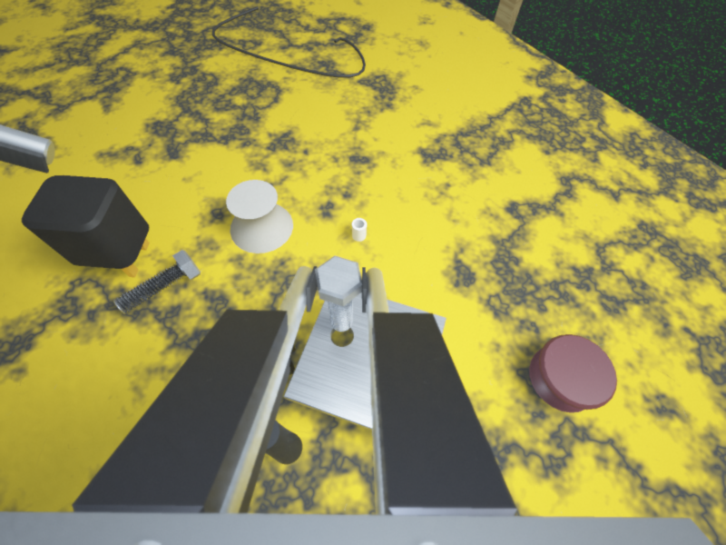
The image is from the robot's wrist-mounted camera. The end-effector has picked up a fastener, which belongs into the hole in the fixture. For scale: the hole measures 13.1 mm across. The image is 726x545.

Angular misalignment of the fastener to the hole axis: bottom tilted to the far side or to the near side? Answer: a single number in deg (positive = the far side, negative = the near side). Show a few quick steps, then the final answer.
Bottom at (341, 321)
50 mm back along its center line: (338, 276)
If it were straight, that would be at (338, 276)
The difference has a component of 0.0 px to the near side
At about 2.08 px/mm, that's 0.0 / 2.08 = 0.0 mm
Its top leans asin(0.0 / 50) = 0° that way
=> 0

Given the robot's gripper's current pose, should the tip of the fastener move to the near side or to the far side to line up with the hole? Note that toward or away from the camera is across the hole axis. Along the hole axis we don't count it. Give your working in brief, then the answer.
Bottom at (341, 321), hole at (342, 335)
Gap along the axis ≈ 10.2 mm
Pushed straight in, it lands at (342, 328)
Its miss has a component of 7.0 px to the far side
Scale that way ≈ 1.7 px/mm
Offset = 7.0 / 1.7 = 4.1 mm
=> near side

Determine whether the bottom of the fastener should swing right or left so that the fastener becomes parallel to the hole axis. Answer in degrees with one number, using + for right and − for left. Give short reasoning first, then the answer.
Bottom at (341, 321)
50 mm back along its center line: (338, 276)
If it were straight, that would be at (338, 276)
The difference has a component of 0.0 px left
At about 2.38 px/mm, that's 0.0 / 2.38 = 0.0 mm
Its top leans asin(0.0 / 50) = 0° that way
=> 0
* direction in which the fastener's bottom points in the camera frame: [-0.02, 0.49, 0.87]
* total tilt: 0°
